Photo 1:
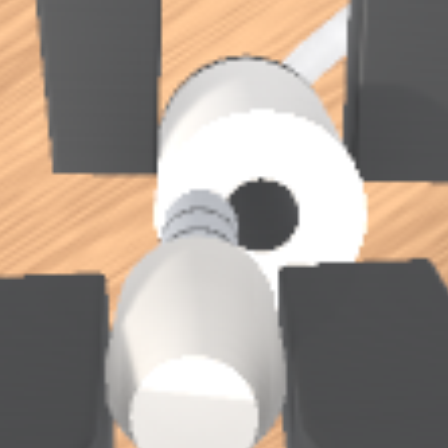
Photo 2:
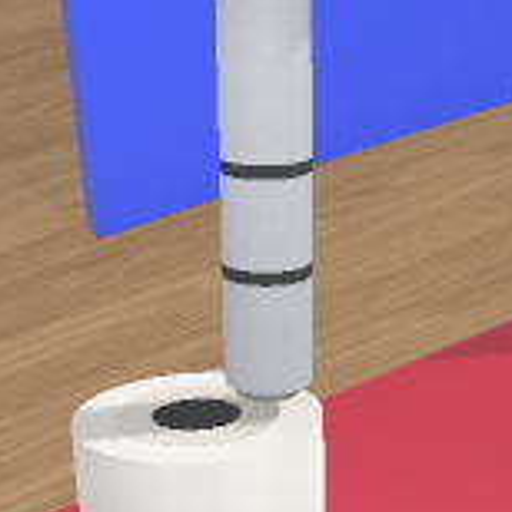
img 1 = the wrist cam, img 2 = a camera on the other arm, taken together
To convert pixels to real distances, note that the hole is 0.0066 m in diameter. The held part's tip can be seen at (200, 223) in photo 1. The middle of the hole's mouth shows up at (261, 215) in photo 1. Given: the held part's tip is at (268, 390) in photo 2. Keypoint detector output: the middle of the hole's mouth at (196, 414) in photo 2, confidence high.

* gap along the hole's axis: 1 mm
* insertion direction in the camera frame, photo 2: [0.05, 0.91, 0.41]
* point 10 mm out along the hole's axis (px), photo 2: (189, 282)
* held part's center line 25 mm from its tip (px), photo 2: (264, 48)

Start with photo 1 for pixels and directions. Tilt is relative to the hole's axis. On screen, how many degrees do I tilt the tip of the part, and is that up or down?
2°, up

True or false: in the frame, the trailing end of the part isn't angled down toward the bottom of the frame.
True
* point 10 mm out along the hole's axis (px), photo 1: (267, 244)
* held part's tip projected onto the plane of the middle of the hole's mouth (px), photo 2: (269, 407)

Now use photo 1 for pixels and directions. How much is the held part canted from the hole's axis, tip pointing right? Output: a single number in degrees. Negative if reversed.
1

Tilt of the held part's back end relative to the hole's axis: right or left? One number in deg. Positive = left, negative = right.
1
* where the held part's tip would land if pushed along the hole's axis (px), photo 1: (199, 219)

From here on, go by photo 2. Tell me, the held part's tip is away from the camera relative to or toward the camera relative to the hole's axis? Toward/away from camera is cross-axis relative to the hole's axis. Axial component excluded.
away

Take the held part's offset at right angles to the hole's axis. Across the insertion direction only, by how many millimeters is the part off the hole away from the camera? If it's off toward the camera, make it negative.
+1 mm

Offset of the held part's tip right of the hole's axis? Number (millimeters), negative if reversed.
5

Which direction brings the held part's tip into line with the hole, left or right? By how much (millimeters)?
left, 5 mm
